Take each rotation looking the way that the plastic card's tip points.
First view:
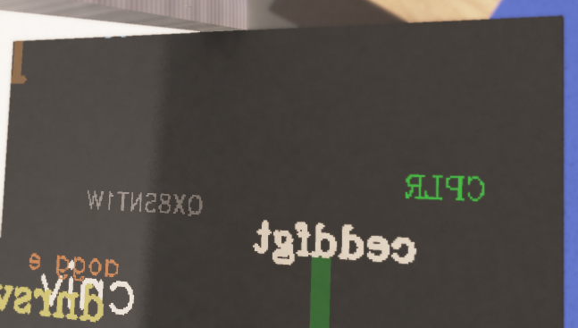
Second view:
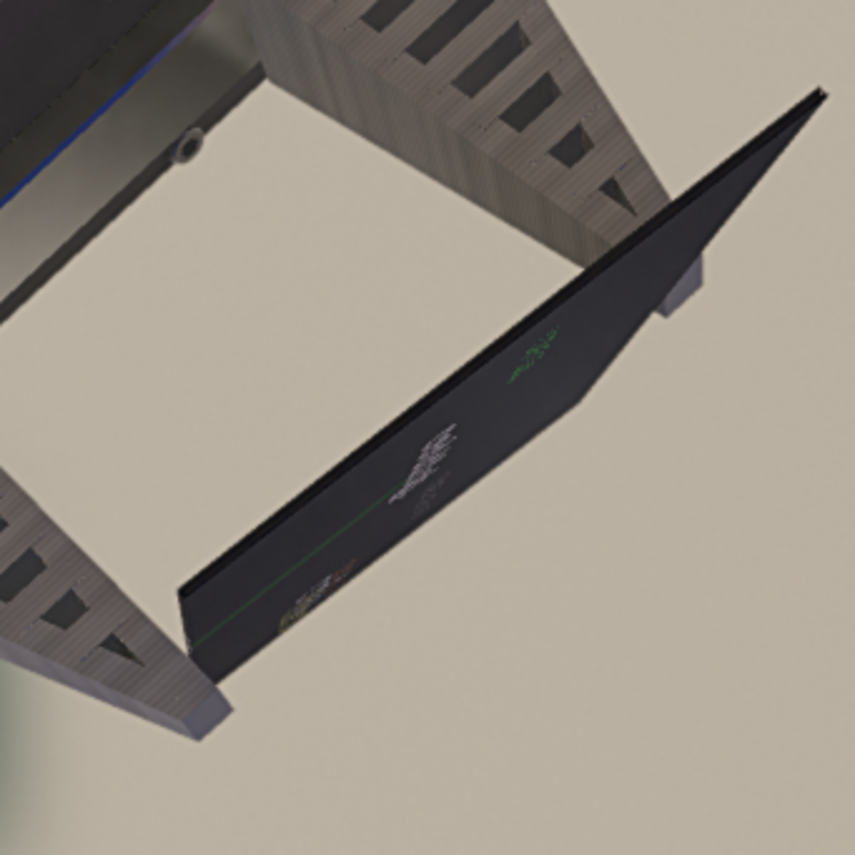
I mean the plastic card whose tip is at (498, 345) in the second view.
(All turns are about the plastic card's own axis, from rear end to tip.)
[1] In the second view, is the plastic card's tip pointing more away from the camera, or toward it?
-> Toward
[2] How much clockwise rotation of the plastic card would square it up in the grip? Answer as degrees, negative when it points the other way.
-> 4
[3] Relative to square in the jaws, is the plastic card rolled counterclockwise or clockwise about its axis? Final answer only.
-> Counterclockwise
